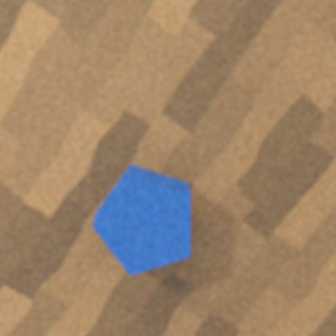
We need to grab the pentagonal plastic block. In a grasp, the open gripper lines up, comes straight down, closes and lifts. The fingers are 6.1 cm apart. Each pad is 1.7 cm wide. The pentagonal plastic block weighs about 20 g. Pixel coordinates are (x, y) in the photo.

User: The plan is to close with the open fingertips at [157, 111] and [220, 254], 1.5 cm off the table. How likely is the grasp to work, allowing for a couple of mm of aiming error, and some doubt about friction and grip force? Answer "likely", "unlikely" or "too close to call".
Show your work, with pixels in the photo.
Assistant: Way in: clear.
The fingers overlap it by 0.6 cm from their tips.
They meet a corner or a slope.
That's too steep for friction to hold.
Answer: unlikely
